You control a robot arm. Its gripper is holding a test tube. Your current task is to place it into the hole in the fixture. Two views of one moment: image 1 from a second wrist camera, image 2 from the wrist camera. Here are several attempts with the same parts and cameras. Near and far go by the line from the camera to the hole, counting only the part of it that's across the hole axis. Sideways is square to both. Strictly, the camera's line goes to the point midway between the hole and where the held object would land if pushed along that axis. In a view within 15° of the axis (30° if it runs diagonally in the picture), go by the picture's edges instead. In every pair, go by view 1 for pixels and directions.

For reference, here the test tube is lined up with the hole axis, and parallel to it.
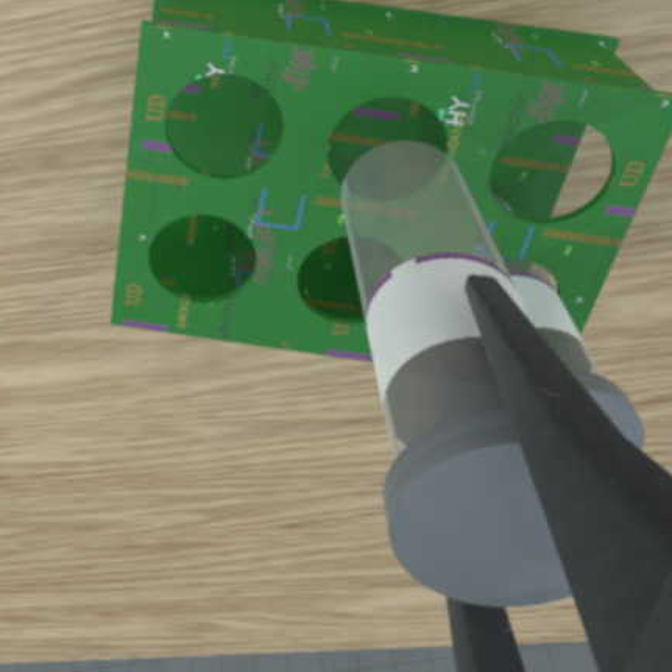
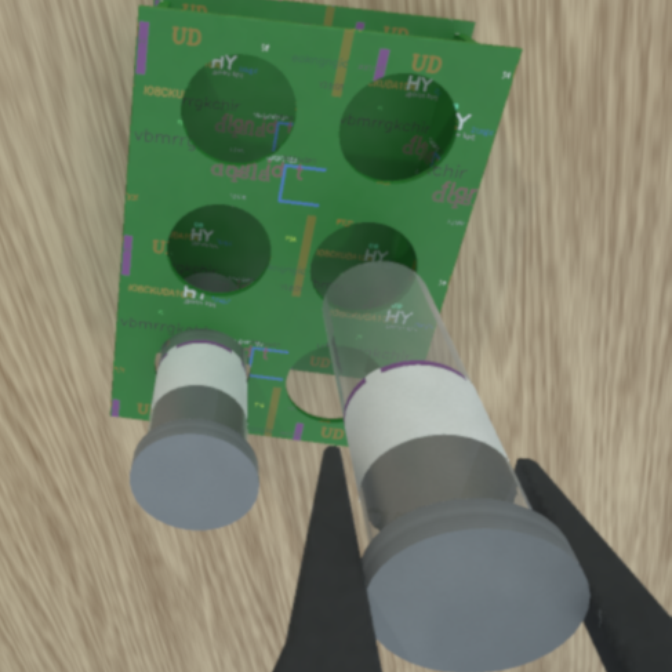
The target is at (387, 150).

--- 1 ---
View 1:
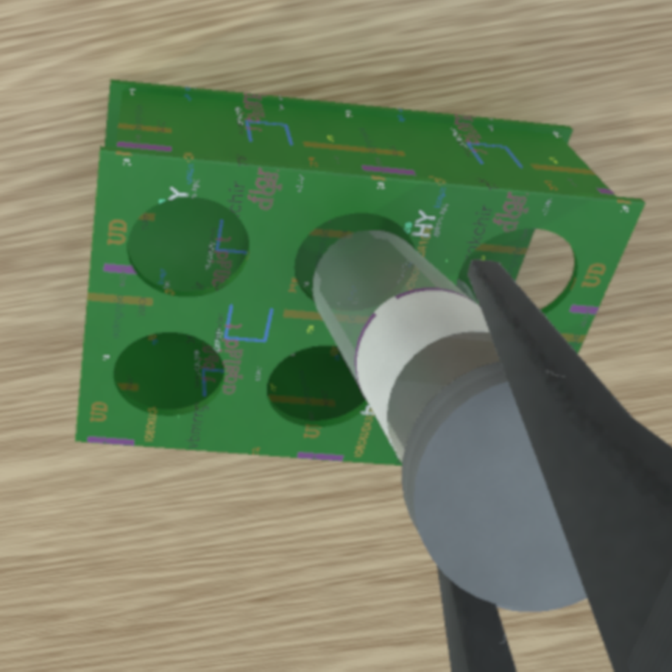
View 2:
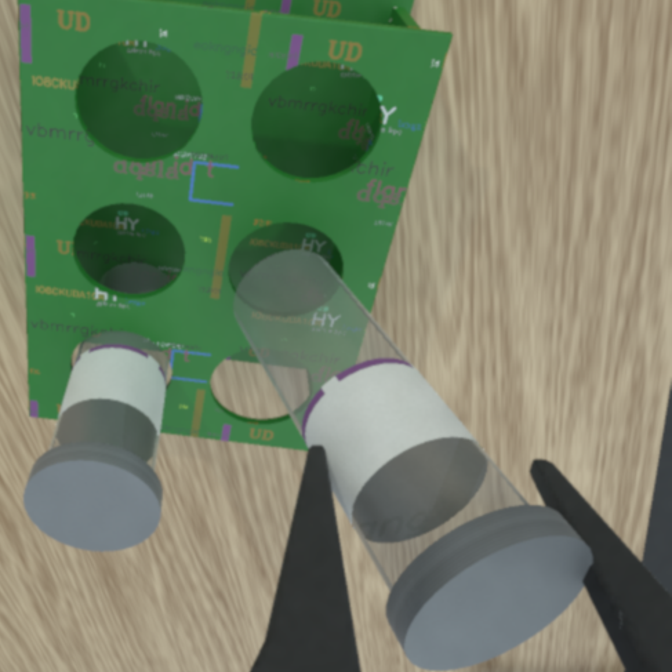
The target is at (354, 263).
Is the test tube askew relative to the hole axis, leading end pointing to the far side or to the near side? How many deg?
Far side, 18.7°
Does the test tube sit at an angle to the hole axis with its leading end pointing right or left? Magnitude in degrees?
Left, 7.5°
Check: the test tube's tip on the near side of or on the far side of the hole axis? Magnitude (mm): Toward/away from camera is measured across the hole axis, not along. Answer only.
Far side, 2 mm
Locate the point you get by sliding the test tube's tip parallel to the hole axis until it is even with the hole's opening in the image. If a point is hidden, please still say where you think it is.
(362, 267)
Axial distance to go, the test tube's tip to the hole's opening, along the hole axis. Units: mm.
7 mm

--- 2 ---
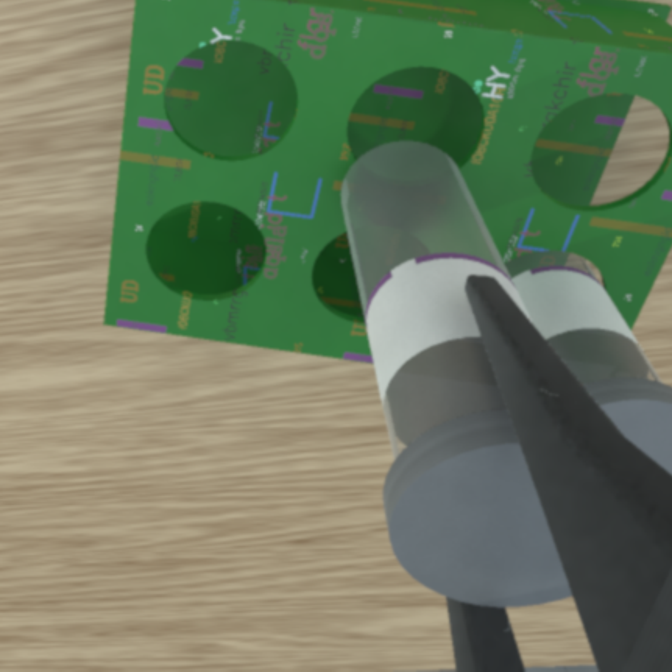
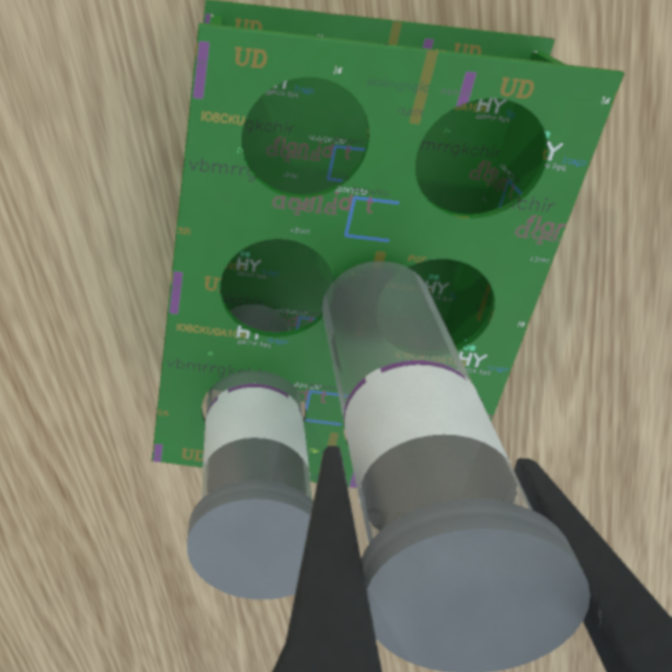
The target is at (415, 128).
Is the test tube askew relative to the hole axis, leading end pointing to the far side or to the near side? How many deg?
0.0°
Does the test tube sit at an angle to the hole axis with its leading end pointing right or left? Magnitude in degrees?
0.0°
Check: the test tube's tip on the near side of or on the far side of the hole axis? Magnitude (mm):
Far side, 13 mm
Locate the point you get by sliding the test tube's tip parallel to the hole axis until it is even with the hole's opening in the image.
(399, 188)
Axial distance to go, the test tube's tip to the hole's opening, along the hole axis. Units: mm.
1 mm

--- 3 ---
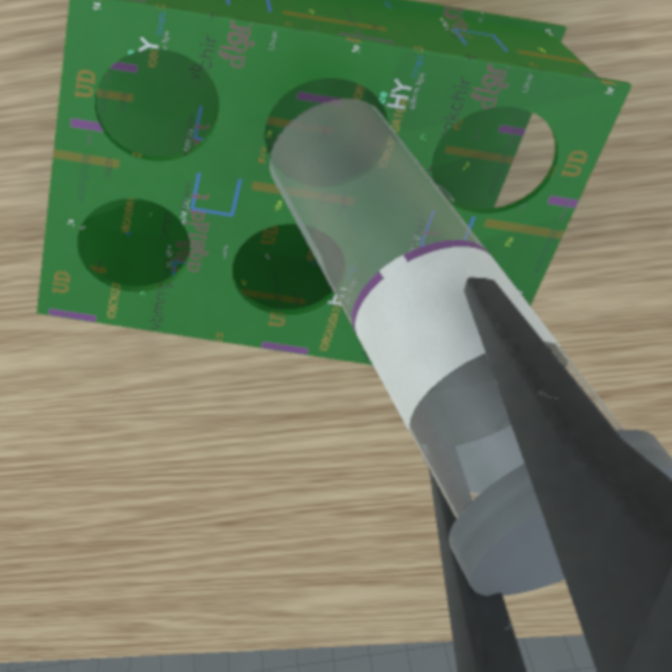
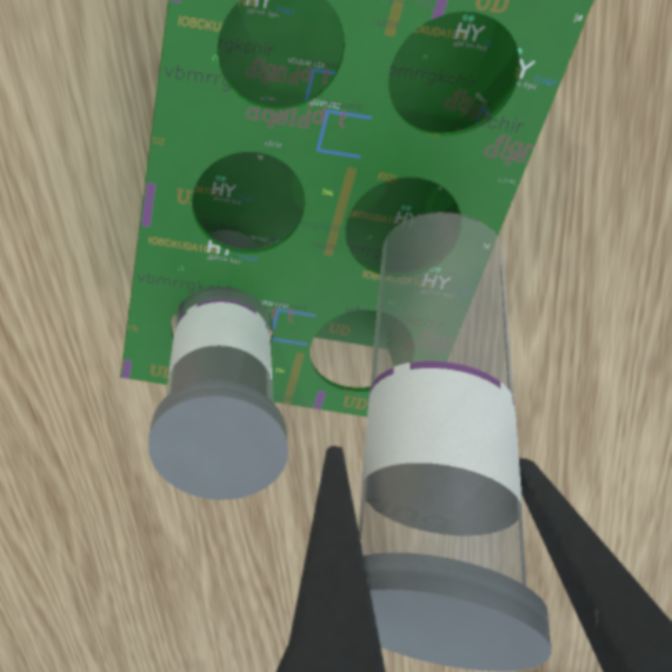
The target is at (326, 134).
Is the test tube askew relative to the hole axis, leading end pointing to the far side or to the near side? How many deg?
Near side, 16.3°
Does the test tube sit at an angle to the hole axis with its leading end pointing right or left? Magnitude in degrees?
Left, 13.1°
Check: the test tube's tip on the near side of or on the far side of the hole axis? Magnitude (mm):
Near side, 6 mm
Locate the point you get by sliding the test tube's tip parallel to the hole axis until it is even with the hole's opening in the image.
(317, 113)
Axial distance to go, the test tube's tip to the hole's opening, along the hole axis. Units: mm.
16 mm

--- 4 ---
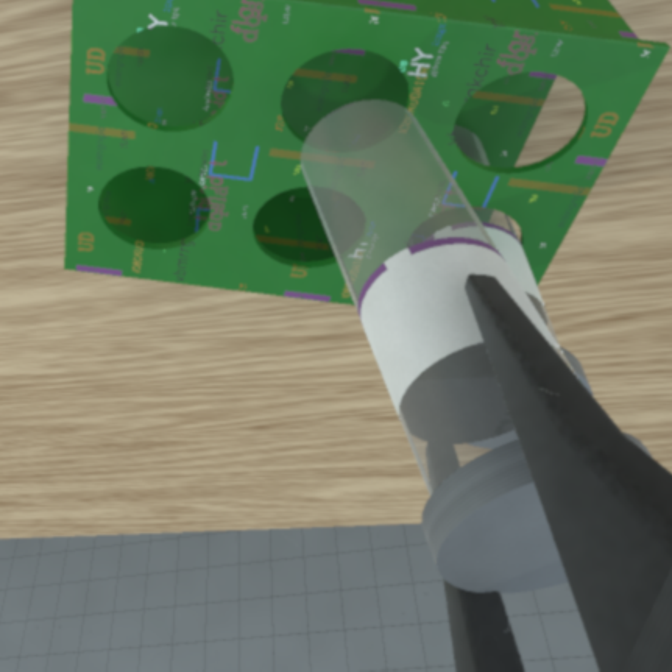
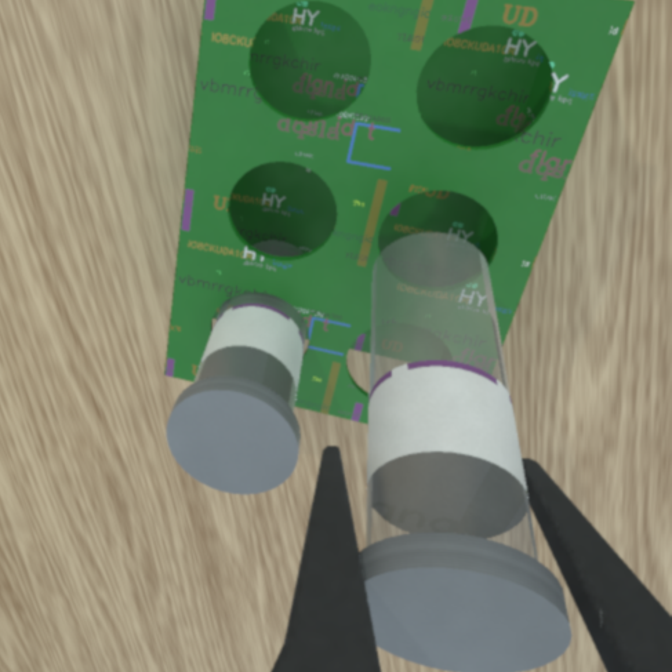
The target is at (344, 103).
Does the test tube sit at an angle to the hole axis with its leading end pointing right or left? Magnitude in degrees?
Left, 10.7°
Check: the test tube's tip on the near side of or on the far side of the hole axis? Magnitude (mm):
Far side, 3 mm
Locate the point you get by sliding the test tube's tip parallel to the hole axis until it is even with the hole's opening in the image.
(352, 111)
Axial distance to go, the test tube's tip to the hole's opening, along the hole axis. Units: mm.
13 mm
